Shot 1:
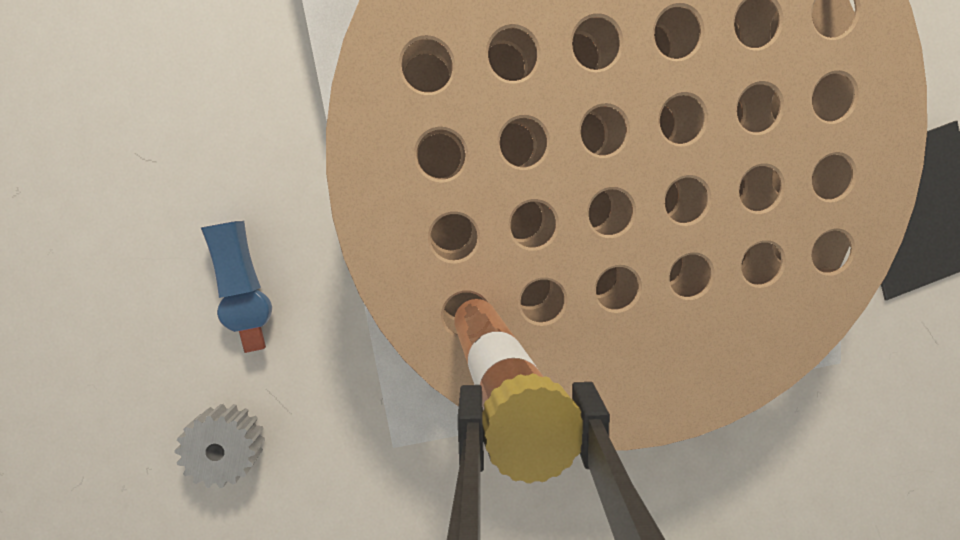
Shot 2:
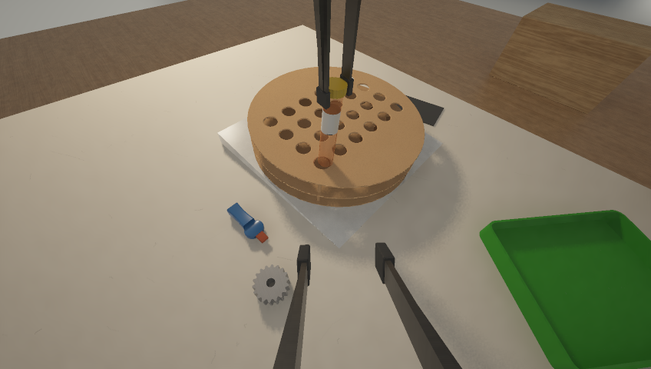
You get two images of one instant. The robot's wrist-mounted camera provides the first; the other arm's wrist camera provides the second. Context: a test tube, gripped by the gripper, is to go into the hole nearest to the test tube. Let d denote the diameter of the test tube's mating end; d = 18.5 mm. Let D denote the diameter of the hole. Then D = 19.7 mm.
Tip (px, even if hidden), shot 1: (475, 319)
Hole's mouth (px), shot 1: (466, 314)
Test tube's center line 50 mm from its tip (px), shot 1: (495, 357)
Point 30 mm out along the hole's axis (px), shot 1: (472, 338)
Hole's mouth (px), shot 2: (321, 162)
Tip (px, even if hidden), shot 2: (325, 162)
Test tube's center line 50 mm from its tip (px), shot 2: (329, 130)
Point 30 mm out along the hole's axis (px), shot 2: (323, 146)
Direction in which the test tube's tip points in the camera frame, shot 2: [-0.07, 0.60, 0.80]
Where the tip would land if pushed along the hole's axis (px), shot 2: (325, 162)
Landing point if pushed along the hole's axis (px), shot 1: (475, 319)

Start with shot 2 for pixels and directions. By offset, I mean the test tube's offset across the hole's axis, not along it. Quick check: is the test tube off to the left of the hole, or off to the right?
It's off to the right.

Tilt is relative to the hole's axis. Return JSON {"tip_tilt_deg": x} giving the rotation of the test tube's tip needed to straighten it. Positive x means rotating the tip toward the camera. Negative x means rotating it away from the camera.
{"tip_tilt_deg": -3}

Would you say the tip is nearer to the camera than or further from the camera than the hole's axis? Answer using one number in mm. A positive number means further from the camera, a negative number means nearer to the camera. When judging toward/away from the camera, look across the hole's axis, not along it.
+1

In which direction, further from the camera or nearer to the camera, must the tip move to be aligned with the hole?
Nearer
